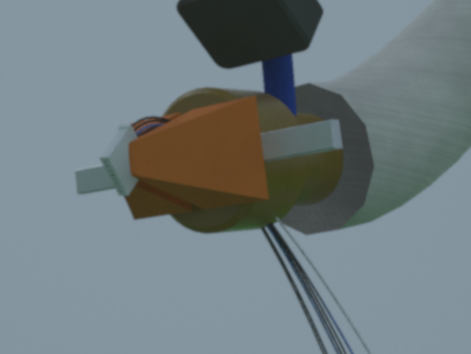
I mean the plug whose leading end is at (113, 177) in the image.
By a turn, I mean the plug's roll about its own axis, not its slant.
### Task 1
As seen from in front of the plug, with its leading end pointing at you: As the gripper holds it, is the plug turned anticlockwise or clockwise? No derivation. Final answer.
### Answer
Clockwise
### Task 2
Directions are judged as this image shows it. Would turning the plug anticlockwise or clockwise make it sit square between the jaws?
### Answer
Anticlockwise
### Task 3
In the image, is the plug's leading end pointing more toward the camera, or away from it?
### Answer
Toward
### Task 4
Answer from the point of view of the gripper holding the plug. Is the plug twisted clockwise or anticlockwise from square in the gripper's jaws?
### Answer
Anticlockwise
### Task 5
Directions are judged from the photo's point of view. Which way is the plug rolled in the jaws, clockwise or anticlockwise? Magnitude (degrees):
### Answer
Clockwise, 9.5°
